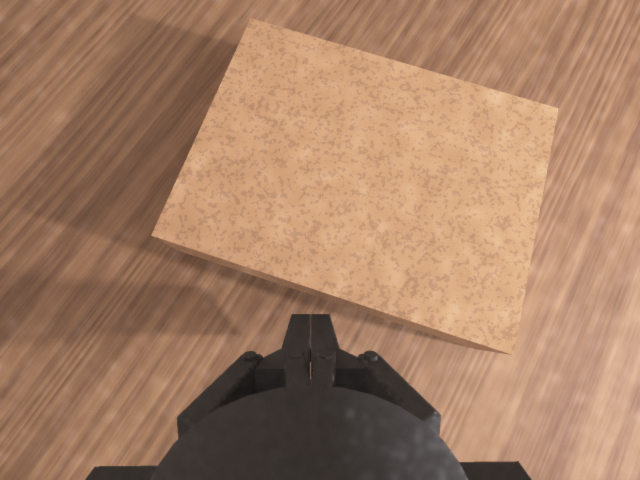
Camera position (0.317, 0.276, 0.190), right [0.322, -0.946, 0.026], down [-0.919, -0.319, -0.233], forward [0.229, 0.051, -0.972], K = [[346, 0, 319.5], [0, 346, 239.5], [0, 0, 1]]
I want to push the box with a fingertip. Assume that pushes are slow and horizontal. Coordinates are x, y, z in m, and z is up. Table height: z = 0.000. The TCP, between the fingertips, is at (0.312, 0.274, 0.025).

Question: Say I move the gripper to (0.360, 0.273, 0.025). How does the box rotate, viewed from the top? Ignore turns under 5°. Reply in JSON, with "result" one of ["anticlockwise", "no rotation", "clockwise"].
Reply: {"result": "no rotation"}
